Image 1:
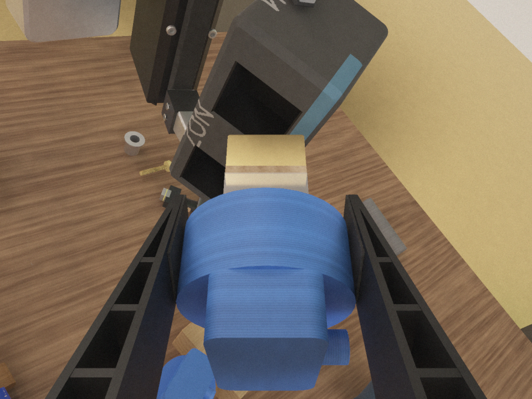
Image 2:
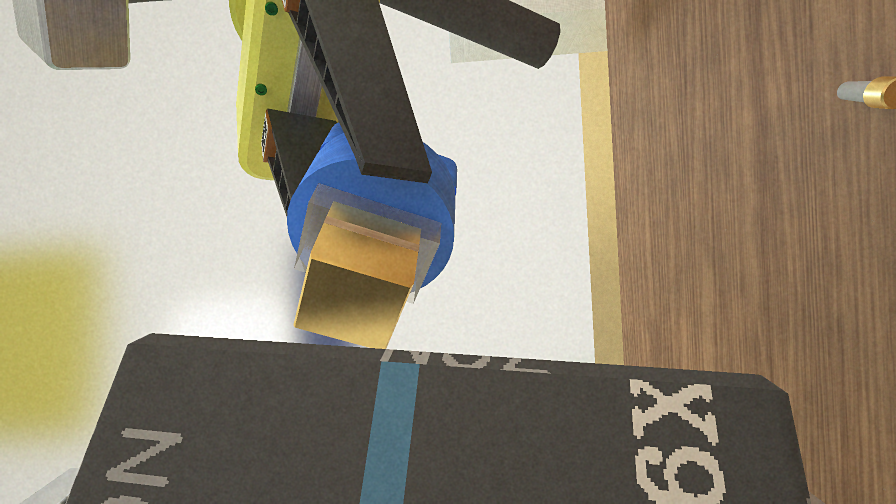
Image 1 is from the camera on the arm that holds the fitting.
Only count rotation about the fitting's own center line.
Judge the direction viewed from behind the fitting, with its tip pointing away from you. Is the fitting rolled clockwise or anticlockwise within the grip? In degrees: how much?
0°
